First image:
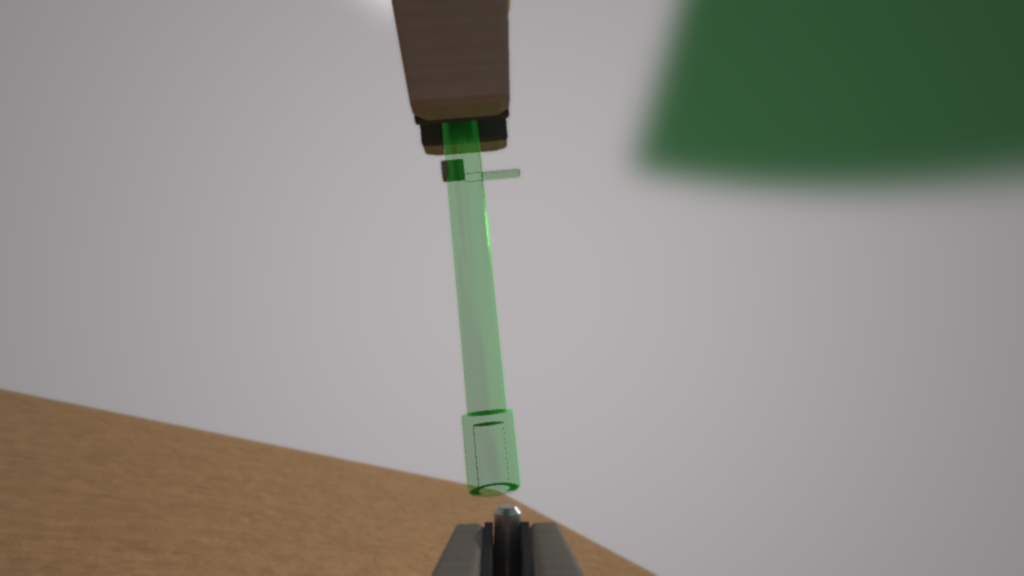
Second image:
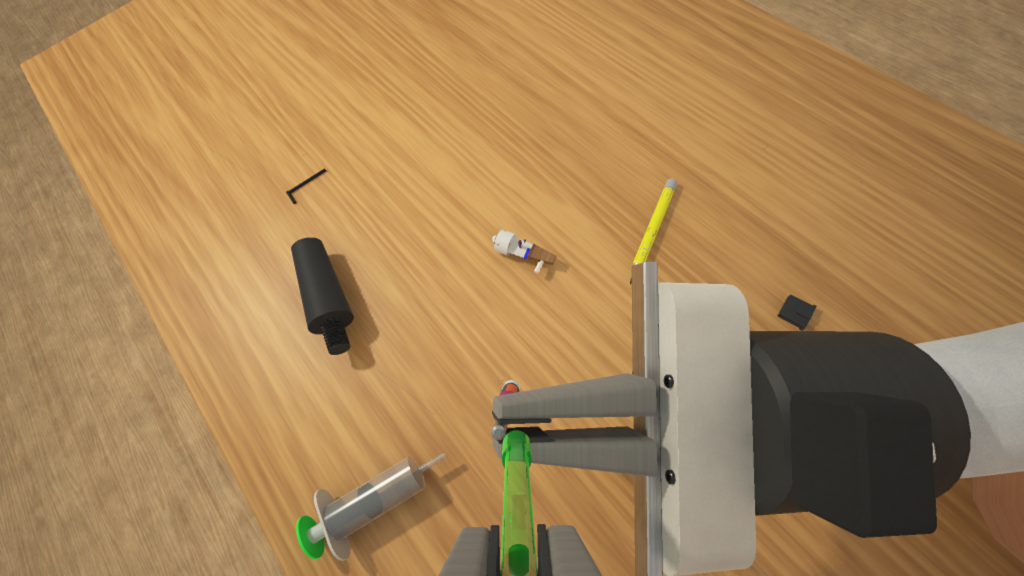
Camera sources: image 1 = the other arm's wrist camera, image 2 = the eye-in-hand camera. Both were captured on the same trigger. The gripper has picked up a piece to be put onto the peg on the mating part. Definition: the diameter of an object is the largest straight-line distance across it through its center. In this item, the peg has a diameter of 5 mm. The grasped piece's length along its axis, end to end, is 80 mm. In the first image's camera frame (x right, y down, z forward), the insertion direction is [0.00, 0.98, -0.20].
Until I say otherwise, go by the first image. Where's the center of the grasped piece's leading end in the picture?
(494, 489)
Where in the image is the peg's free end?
(507, 506)
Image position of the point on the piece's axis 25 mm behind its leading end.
(480, 345)
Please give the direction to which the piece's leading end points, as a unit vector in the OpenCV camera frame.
[0.11, 0.98, -0.16]
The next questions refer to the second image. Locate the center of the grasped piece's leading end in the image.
(516, 443)
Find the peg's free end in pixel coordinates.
(498, 433)
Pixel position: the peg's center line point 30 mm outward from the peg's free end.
(490, 458)
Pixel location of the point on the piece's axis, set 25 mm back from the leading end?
(517, 476)
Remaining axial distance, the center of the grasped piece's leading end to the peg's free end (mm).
4.3 mm
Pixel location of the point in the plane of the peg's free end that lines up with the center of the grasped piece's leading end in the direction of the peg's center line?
(516, 440)
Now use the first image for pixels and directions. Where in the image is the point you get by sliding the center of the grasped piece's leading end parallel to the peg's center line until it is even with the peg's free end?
(494, 516)
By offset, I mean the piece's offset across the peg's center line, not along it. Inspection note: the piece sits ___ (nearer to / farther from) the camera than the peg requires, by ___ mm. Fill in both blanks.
Nearer to, 6.4 mm
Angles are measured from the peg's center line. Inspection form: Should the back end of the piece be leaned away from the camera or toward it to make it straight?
The back end should be leaned 2.1° away from the camera.
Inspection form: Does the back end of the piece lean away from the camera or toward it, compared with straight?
The back end leans 2.1° toward the camera.
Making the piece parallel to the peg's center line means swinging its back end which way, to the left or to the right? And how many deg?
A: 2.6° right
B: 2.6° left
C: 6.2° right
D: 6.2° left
C
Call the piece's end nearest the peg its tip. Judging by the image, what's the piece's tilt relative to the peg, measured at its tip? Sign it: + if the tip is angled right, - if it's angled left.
6.2°
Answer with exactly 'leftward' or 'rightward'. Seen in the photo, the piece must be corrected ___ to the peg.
rightward
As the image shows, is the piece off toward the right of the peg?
No
